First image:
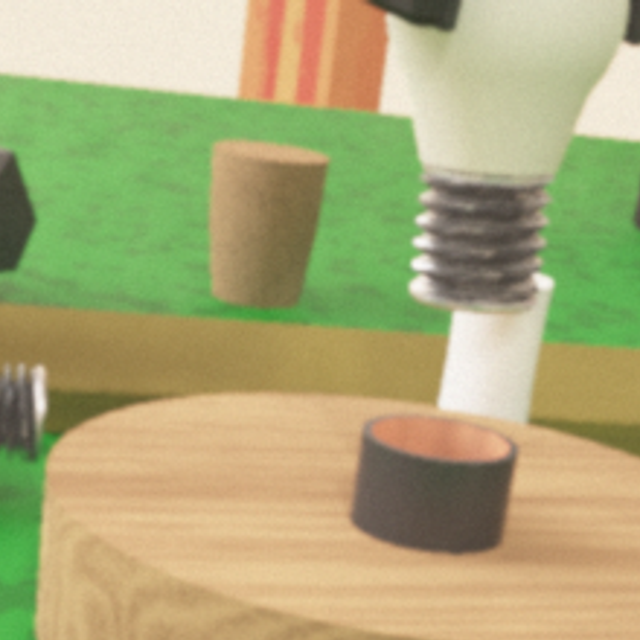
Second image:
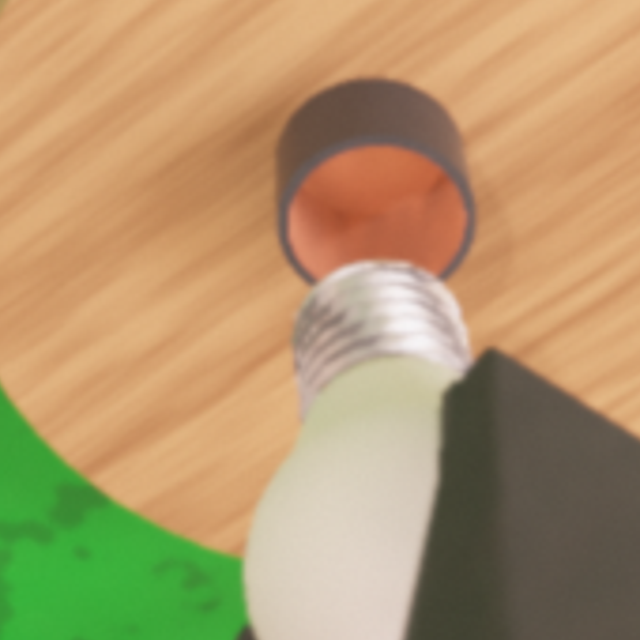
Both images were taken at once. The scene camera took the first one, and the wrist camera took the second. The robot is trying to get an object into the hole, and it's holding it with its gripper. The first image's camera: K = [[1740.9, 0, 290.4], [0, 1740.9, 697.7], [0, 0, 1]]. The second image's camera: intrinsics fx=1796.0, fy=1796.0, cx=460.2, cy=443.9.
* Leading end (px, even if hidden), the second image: (375, 329)
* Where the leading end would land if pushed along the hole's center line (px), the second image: (365, 228)
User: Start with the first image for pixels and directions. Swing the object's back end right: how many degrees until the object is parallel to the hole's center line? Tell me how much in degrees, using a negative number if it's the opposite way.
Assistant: 3
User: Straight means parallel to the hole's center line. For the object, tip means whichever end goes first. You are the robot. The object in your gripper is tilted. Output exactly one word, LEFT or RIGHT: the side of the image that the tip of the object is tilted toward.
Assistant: RIGHT
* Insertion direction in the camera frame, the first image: [-0.12, 0.90, 0.42]
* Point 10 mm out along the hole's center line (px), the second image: (383, 276)
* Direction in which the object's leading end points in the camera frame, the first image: [-0.07, 0.91, 0.42]
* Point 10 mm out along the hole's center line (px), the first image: (452, 364)
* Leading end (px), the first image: (473, 300)
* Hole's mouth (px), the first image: (440, 437)
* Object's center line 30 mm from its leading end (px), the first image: (501, 53)
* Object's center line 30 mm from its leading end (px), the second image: (413, 529)
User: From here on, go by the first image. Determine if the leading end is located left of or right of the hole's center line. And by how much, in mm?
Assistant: Right, 1.3 mm
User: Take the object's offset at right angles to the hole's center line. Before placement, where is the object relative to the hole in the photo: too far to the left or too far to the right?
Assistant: It's too far to the right.
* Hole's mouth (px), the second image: (377, 224)
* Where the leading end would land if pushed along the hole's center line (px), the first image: (450, 439)
